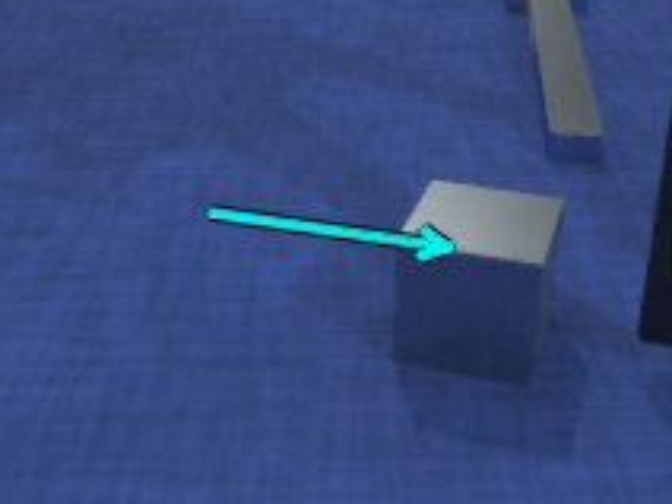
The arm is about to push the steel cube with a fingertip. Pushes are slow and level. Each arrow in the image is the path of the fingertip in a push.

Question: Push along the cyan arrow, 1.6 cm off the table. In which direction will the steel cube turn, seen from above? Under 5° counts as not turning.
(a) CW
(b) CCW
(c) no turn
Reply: a
